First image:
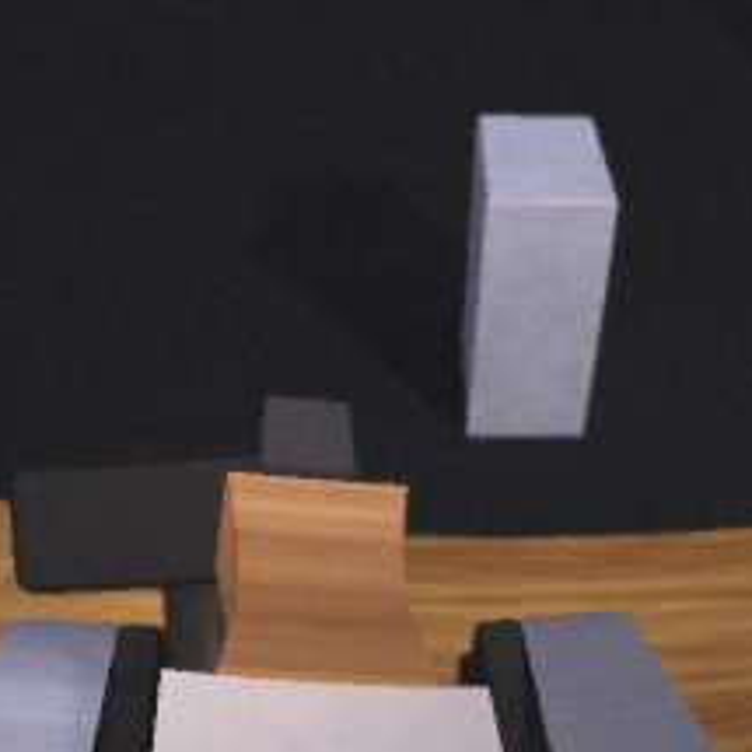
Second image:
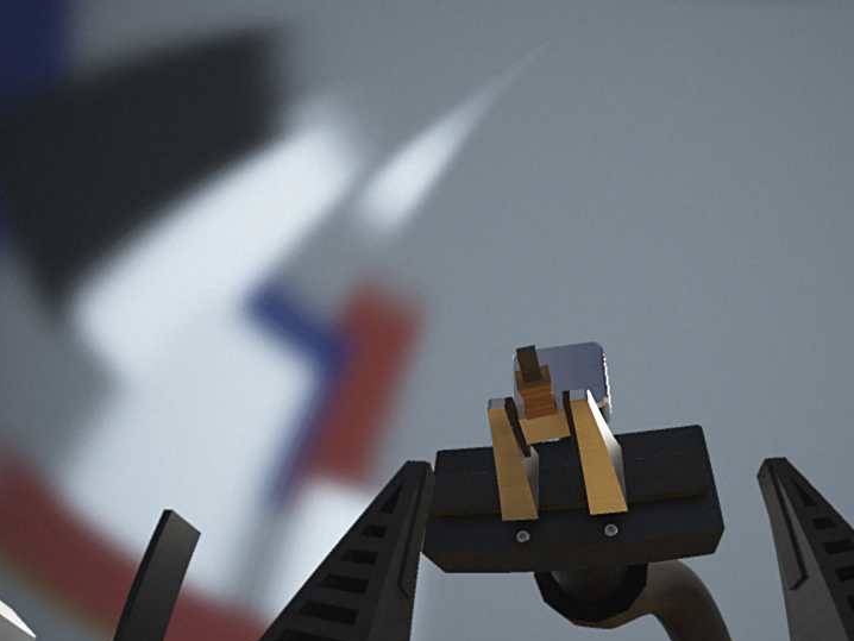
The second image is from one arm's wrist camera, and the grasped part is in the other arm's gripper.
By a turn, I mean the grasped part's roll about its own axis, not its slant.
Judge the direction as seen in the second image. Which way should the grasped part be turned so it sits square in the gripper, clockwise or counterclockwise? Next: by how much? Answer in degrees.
Clockwise, 8 deg
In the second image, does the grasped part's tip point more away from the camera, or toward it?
Toward
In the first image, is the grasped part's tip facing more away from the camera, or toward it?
Away
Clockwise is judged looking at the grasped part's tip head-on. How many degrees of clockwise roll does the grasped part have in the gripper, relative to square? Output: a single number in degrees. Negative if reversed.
-8
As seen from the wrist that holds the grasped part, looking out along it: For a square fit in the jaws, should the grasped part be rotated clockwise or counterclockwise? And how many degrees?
Counterclockwise, 8 deg
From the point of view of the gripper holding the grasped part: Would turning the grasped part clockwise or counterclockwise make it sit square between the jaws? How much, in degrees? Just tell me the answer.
Counterclockwise, 8 deg
